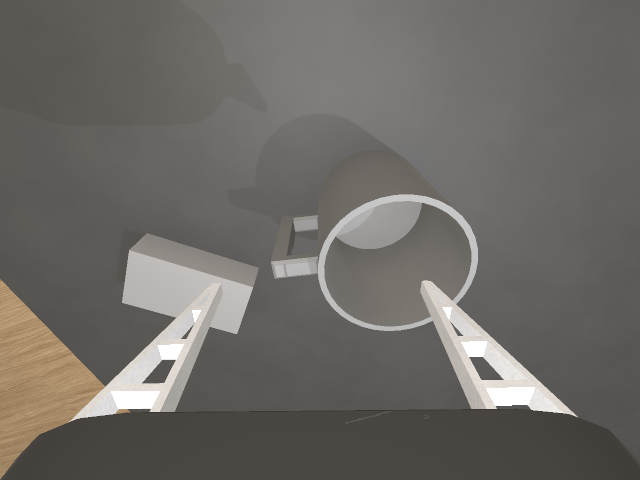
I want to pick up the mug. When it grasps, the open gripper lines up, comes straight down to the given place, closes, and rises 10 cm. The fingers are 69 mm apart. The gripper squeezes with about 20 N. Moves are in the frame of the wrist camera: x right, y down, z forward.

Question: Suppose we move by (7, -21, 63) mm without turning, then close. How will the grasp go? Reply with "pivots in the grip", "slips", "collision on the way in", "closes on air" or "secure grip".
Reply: secure grip

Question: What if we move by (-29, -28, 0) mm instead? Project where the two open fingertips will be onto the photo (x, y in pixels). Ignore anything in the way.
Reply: (139, 208) and (338, 206)

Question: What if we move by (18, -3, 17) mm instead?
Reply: (280, 275) and (453, 273)

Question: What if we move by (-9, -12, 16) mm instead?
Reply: (211, 253) and (386, 251)

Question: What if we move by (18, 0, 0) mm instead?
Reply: (273, 288) and (472, 286)

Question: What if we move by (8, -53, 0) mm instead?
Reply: (246, 135) and (445, 132)

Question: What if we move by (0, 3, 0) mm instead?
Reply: (222, 298) and (421, 296)

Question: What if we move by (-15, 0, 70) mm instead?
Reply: (231, 270) and (356, 268)
